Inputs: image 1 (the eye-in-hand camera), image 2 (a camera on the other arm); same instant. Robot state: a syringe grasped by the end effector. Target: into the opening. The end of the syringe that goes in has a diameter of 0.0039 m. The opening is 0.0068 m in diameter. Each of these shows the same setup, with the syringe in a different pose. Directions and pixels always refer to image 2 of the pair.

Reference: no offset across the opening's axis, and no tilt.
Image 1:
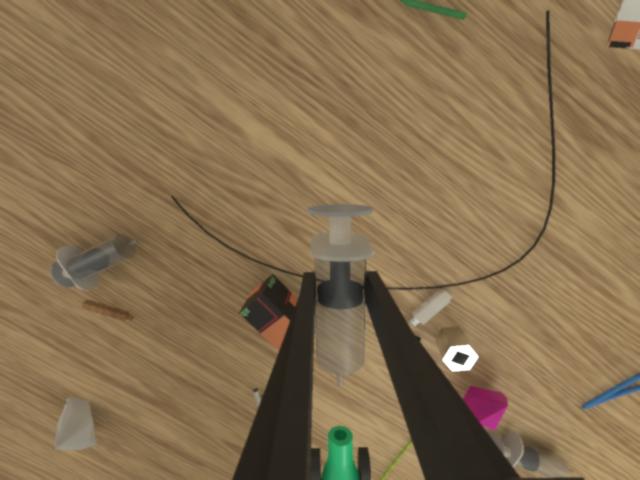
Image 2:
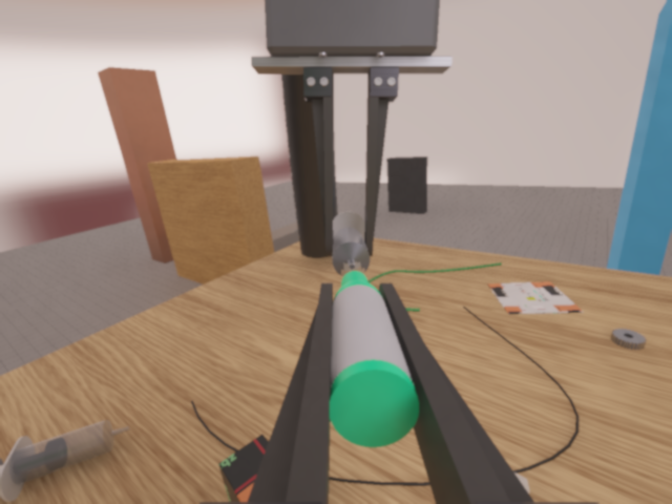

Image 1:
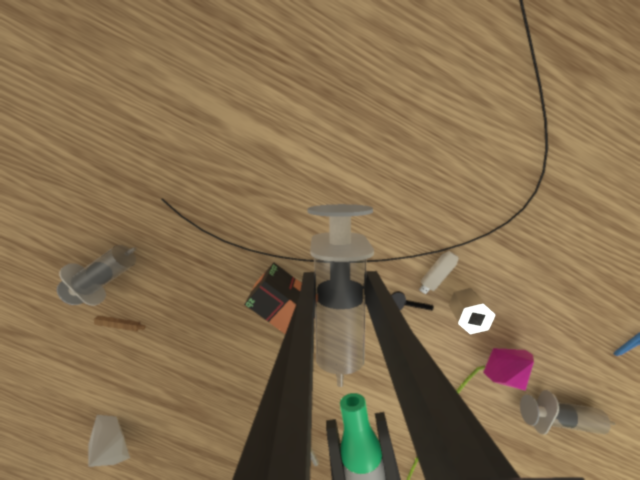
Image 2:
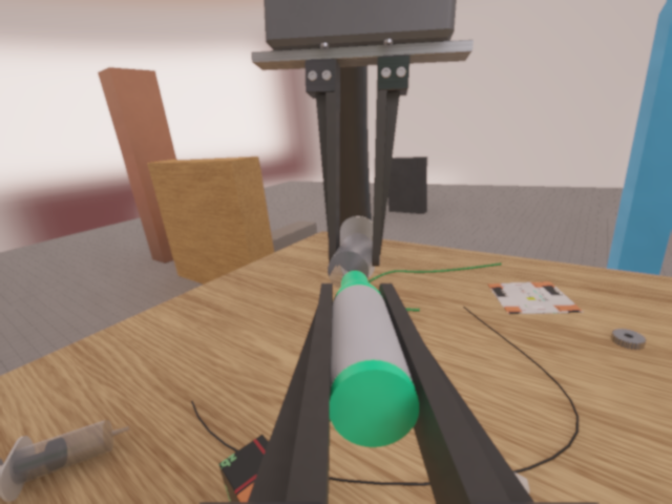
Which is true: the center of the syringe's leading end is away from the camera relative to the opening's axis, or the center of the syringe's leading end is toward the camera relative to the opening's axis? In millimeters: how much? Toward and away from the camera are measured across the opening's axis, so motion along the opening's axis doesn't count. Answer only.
0.5 mm away
